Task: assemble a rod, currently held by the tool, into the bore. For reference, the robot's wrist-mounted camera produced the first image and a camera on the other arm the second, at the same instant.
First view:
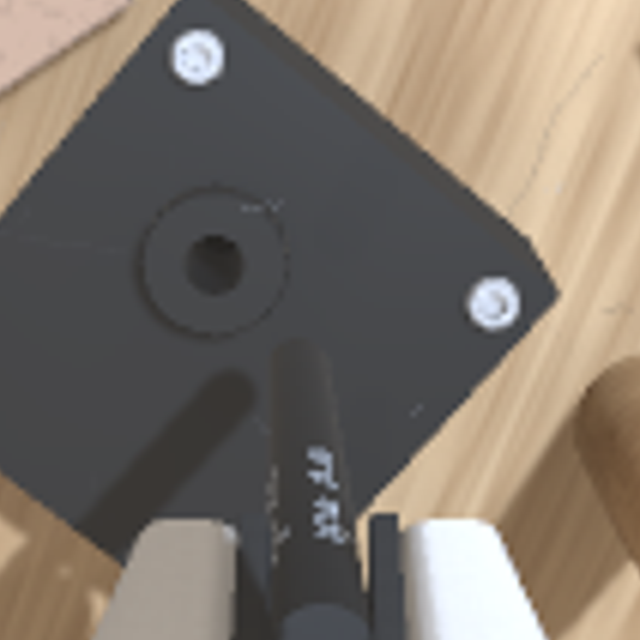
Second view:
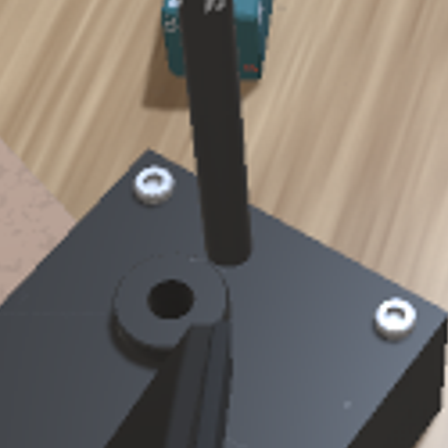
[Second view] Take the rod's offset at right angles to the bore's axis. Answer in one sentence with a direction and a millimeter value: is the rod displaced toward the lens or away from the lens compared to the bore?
It is displaced 6.4 mm toward the lens.

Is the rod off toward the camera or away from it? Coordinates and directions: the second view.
toward

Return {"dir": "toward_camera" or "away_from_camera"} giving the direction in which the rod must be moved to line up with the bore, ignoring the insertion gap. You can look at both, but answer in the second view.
{"dir": "away_from_camera"}

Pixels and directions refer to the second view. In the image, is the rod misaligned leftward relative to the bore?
No

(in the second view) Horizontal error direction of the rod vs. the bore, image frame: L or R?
R

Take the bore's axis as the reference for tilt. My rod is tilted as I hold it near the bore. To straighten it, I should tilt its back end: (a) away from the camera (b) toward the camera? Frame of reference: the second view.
b
